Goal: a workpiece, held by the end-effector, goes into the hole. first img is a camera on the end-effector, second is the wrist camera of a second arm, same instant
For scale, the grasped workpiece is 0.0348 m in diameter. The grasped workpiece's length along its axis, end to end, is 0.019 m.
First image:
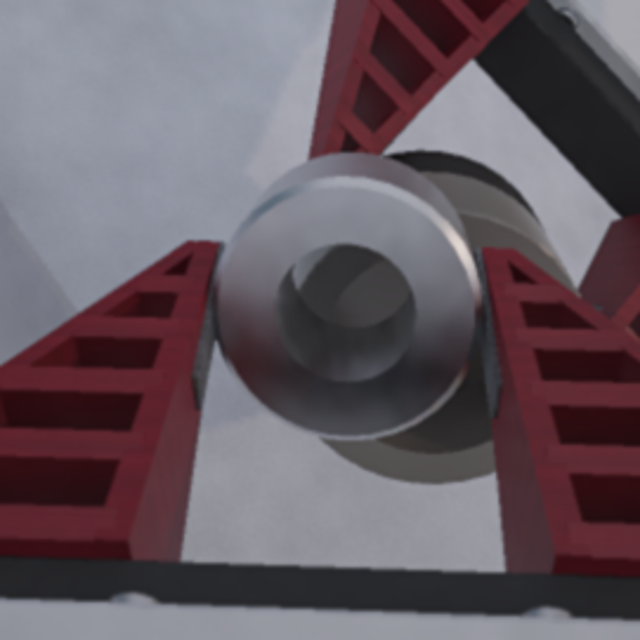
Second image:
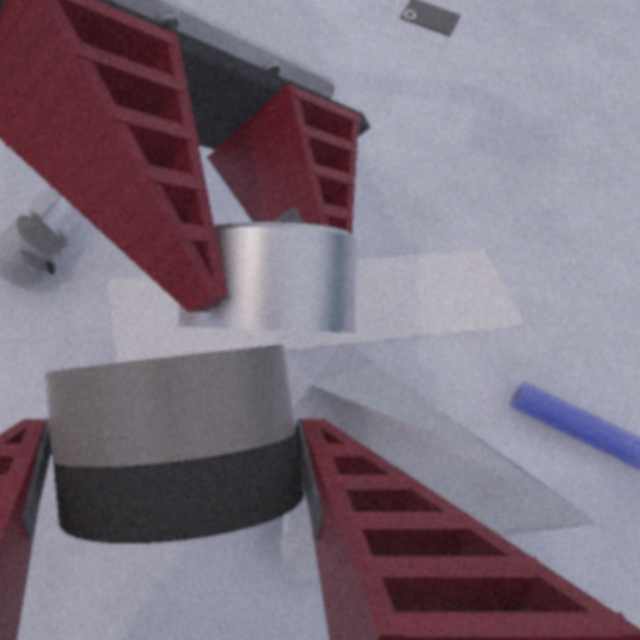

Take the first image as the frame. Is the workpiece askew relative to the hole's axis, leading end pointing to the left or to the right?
right
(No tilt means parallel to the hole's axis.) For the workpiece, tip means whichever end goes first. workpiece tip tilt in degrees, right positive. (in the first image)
3
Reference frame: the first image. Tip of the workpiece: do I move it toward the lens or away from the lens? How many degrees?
Toward the lens, 9°
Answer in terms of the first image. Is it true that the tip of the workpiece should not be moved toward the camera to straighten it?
No
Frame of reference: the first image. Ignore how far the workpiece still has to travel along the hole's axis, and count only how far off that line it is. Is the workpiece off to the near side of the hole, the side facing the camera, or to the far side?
near
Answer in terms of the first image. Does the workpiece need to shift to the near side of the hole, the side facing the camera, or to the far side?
far
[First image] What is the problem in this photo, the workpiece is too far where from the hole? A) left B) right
A
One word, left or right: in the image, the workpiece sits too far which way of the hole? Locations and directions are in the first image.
left
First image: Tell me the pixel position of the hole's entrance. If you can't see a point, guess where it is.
[436, 353]
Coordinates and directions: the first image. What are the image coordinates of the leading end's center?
[353, 268]
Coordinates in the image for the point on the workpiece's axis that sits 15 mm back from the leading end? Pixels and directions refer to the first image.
[346, 302]
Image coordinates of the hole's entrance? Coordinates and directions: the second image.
[164, 357]
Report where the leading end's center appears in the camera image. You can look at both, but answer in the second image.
[264, 329]
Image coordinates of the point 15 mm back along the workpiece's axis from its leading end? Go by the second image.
[267, 255]
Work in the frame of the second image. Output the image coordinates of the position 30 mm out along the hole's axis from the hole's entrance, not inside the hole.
[148, 212]
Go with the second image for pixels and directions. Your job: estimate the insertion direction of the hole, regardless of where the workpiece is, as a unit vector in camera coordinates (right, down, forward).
[0.11, 0.99, -0.09]
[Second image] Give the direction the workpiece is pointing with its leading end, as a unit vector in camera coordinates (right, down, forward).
[-0.04, 1.00, -0.04]
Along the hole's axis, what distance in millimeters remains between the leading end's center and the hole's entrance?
3.2 mm
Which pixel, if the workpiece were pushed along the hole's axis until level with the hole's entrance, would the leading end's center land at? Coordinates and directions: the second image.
[266, 345]
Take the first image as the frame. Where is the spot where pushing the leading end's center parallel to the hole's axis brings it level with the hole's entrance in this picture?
[352, 259]
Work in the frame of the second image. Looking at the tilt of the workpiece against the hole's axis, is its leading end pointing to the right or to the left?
left
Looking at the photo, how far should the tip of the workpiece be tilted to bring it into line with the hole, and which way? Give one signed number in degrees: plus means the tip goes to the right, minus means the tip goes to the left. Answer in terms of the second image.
9°
